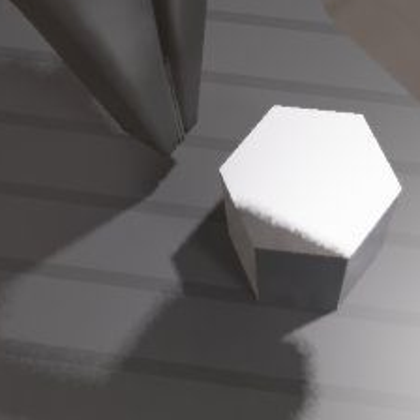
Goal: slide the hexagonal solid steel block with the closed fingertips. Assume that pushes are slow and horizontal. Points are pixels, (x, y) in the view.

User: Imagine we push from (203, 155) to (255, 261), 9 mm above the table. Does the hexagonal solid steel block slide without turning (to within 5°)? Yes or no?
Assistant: No
